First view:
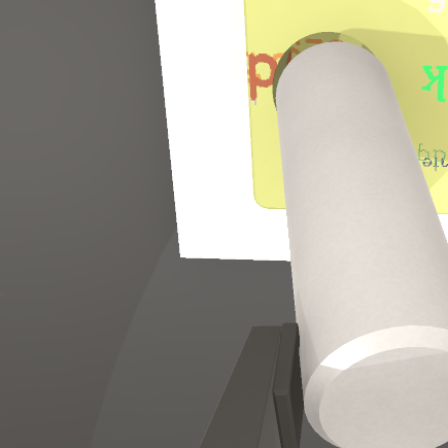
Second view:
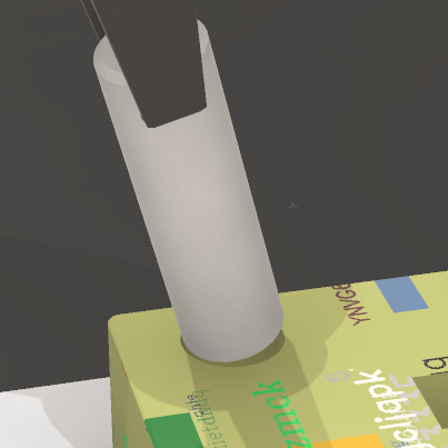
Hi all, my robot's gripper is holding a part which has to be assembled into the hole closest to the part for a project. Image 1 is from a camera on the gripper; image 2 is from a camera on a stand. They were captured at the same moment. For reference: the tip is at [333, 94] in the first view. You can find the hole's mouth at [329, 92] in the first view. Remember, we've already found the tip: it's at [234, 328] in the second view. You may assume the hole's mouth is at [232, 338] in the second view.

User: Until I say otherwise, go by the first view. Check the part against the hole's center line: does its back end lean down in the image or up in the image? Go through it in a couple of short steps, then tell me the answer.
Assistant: Tip at [333, 94]
50 mm back along its center line: [359, 214]
If it were straight, that would be at [313, 151]
The difference has a component of 66.6 px down in the image
At about 5.22 px/mm, that's 66.6 / 5.22 = 12.8 mm
Its back end leans asin(12.8 / 50) = 15° that way, so its tip points up in the image
=> down
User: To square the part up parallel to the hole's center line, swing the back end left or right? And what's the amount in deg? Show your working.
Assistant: Tip at [333, 94]
50 mm back along its center line: [359, 214]
If it were straight, that would be at [313, 151]
The difference has a component of 44.3 px right
At about 5.41 px/mm, that's 44.3 / 5.41 = 8.2 mm
Its back end leans asin(8.2 / 50) = 9° that way, so its tip points left
=> 9° left
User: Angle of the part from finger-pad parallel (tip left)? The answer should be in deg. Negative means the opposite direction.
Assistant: 8
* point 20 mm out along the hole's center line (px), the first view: [322, 110]
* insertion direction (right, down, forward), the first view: [0.03, -0.44, 0.90]
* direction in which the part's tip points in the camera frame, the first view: [-0.14, -0.65, 0.75]
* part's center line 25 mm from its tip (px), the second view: [214, 262]
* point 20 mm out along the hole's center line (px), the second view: [232, 274]
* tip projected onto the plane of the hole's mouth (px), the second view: [234, 340]
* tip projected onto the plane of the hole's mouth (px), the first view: [334, 91]
